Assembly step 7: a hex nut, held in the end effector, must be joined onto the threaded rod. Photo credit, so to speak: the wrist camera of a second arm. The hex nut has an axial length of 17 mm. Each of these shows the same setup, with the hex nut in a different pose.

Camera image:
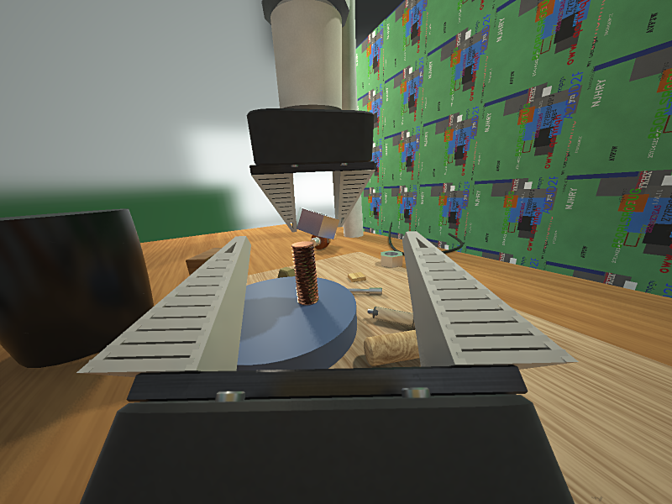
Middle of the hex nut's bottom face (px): (313, 232)
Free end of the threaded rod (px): (302, 243)
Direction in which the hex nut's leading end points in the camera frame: [-0.30, 0.93, 0.20]
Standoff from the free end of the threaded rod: 8.6 mm

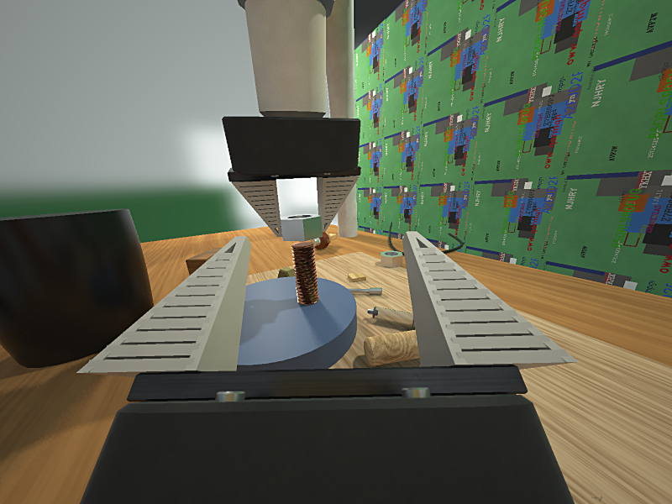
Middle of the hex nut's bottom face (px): (301, 236)
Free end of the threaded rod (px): (302, 243)
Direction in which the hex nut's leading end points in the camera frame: [0.06, 0.95, 0.30]
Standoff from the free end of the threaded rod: 6.1 mm

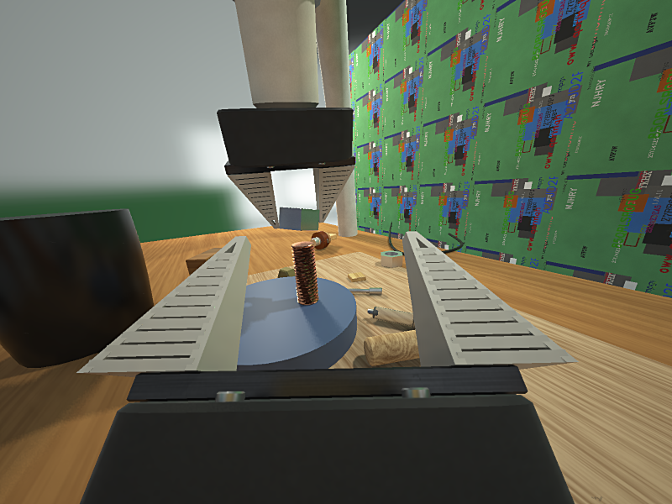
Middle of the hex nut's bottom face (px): (298, 228)
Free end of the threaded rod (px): (302, 243)
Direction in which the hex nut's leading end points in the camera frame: [-0.07, 0.97, 0.22]
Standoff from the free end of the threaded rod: 12.6 mm

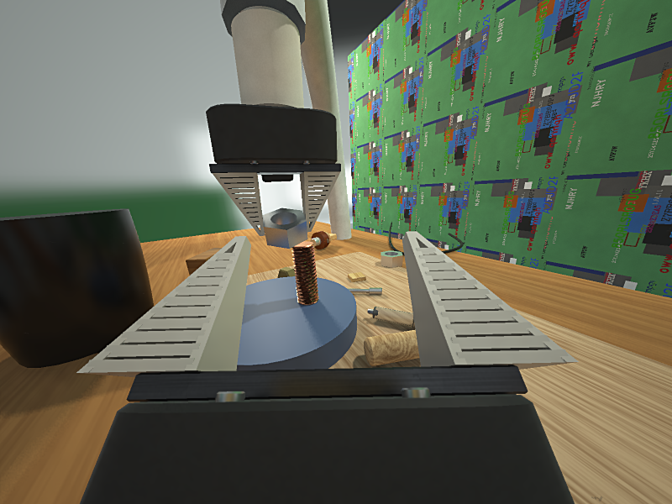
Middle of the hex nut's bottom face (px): (286, 236)
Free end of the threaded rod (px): (302, 243)
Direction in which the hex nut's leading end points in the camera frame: [-0.01, 0.78, 0.63]
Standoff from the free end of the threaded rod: 8.1 mm

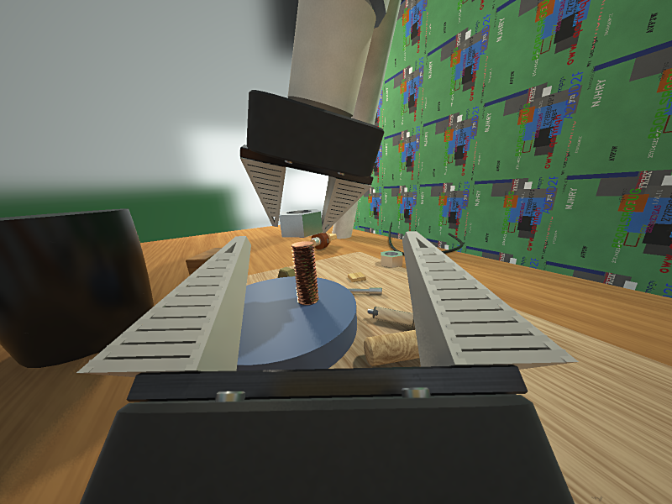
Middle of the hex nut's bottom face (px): (301, 232)
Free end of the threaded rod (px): (302, 243)
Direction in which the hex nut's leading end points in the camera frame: [0.06, 0.94, 0.33]
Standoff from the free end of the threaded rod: 10.4 mm

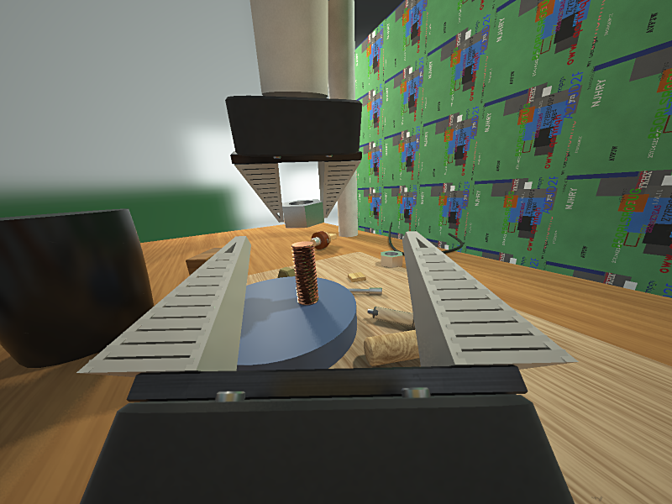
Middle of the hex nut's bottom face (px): (303, 222)
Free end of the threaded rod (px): (302, 243)
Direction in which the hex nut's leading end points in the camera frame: [0.08, 0.92, 0.39]
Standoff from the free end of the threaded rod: 17.1 mm

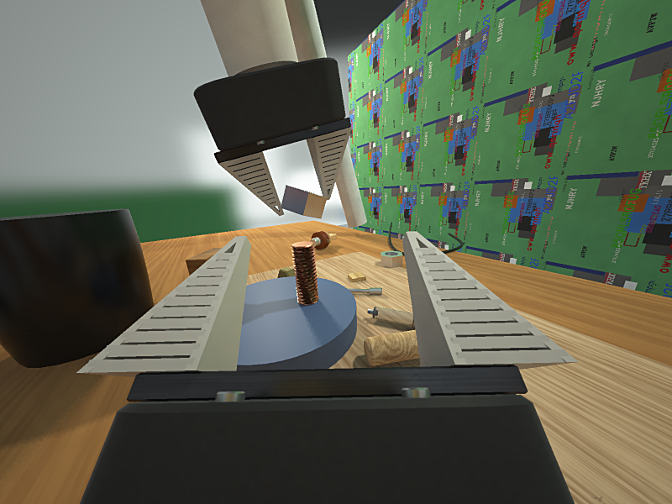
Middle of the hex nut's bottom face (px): (300, 211)
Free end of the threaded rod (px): (302, 243)
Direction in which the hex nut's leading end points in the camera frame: [-0.29, 0.92, 0.27]
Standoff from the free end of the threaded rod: 27.2 mm

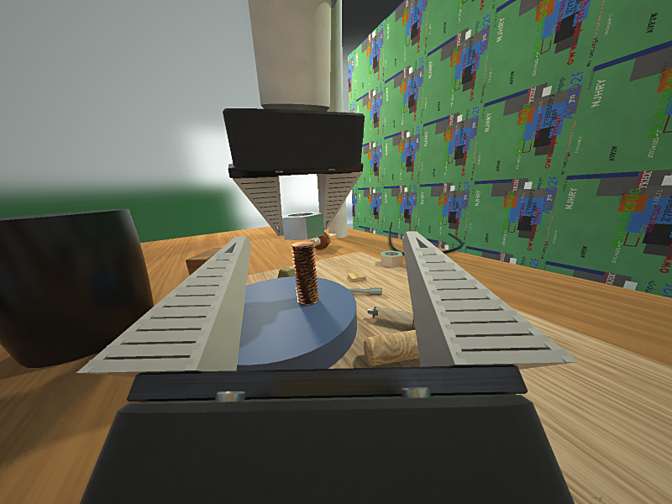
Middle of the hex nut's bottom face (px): (302, 235)
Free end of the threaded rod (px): (302, 243)
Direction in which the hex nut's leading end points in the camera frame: [0.07, 0.95, 0.30]
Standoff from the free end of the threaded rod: 8.1 mm
